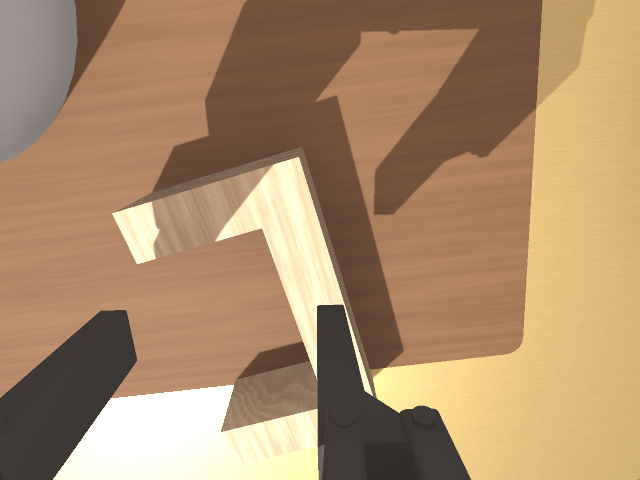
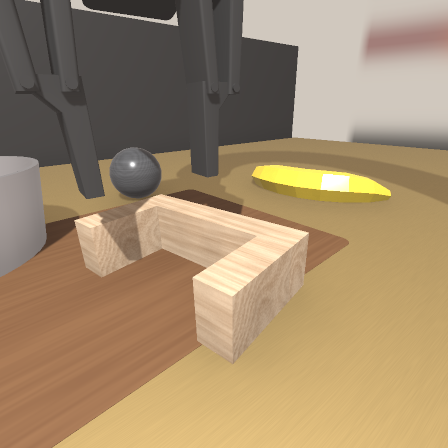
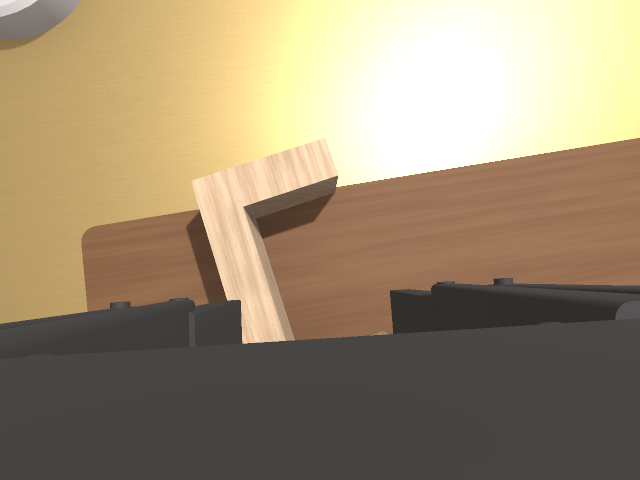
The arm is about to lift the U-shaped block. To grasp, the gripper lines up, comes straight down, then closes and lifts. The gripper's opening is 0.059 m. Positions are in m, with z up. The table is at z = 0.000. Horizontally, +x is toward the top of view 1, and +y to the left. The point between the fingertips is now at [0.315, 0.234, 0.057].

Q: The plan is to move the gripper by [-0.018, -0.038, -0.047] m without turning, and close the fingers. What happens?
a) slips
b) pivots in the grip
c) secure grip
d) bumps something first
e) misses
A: c

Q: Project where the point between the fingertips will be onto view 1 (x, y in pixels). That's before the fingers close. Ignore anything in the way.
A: [336, 309]

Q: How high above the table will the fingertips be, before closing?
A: 0.010 m

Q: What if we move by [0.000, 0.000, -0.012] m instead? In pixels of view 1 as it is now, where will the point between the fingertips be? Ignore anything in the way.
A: [232, 314]

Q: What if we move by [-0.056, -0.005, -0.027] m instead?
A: [260, 410]

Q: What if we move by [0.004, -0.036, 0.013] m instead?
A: [339, 346]

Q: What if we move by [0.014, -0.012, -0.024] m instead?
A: [270, 263]

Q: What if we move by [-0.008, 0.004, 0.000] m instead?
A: [215, 354]

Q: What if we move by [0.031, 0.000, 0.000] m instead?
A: [216, 241]

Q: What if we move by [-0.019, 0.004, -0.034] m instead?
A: [236, 328]
